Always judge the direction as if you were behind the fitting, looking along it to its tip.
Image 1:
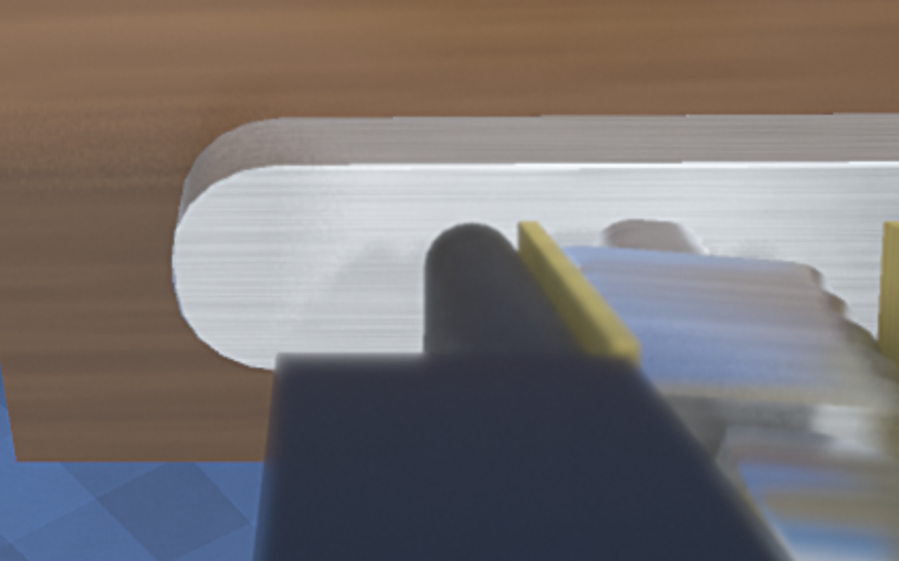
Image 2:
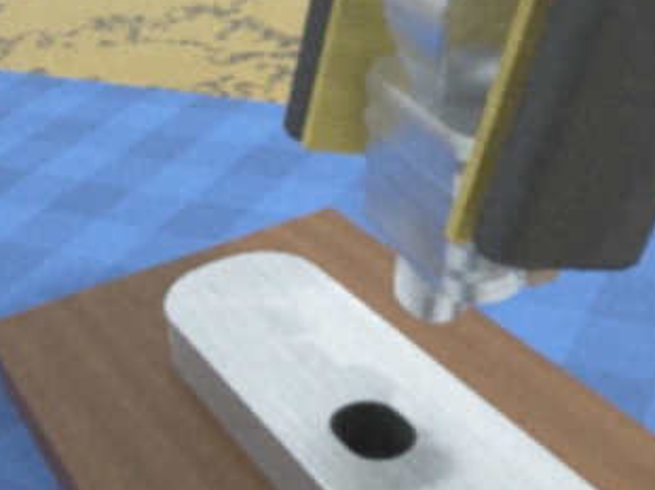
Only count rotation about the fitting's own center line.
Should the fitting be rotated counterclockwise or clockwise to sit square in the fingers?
Counterclockwise

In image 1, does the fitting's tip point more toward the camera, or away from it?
Away
